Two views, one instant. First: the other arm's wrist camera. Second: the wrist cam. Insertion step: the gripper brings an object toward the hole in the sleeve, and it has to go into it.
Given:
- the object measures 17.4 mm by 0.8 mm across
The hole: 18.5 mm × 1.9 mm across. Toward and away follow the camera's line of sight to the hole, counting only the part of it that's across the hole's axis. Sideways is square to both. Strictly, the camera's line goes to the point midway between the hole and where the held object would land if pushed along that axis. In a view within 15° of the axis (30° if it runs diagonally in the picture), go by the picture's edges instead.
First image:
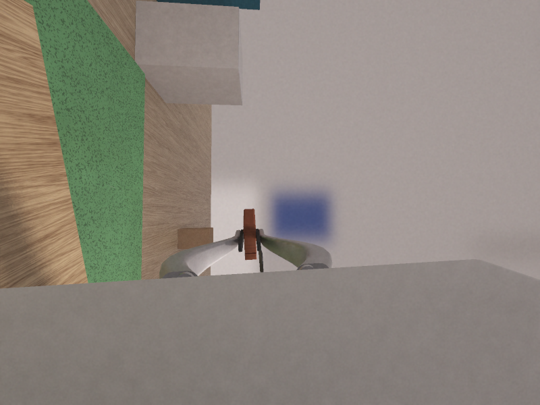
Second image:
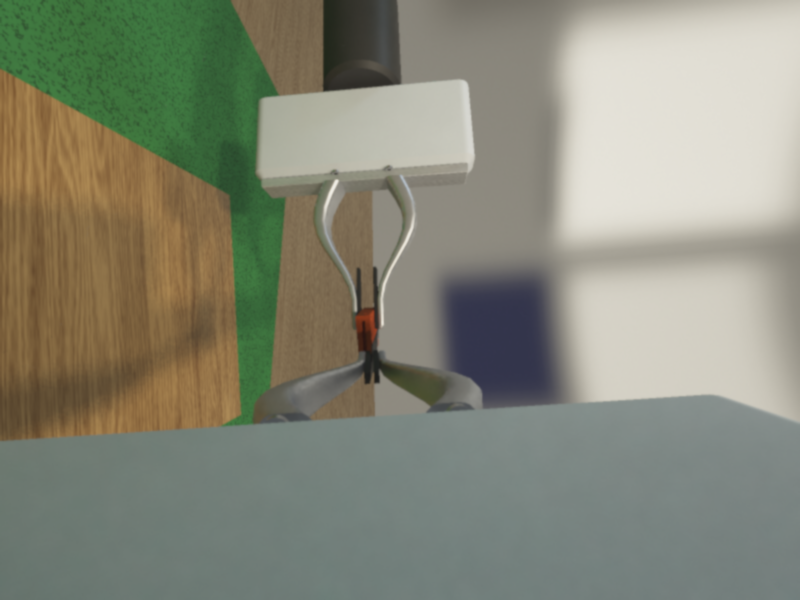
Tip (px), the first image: (259, 246)
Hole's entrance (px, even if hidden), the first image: (250, 249)
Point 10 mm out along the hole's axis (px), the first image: (251, 259)
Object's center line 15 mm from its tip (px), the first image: (261, 262)
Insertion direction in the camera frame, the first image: [0.00, -0.91, -0.42]
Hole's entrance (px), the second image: (364, 337)
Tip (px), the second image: (377, 344)
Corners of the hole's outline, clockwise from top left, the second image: (361, 321), (364, 321), (367, 353), (363, 353)
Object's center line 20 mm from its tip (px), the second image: (373, 354)
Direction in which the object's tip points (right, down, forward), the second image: [0.01, -0.12, 0.99]
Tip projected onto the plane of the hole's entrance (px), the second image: (377, 344)
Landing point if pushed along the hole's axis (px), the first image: (259, 245)
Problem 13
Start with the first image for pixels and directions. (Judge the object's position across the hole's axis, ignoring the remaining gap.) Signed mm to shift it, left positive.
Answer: 7 mm
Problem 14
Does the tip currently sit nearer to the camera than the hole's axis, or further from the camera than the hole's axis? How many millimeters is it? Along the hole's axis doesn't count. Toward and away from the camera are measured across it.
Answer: 4 mm further
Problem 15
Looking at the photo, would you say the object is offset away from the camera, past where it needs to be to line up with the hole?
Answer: Yes
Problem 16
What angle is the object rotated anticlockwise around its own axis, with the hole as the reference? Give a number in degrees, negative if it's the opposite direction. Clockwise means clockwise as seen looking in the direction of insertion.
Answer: -8
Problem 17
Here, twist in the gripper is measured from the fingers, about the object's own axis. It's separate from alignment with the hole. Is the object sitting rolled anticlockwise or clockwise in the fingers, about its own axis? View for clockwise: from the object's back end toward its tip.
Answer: Clockwise
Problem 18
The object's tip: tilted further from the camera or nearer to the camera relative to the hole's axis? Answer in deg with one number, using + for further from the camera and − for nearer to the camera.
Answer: +2
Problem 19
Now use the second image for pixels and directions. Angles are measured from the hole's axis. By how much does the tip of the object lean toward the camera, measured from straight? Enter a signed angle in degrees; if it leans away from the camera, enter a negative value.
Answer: -3°
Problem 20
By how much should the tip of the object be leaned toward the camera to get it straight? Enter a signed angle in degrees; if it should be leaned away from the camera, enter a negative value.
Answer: 3°
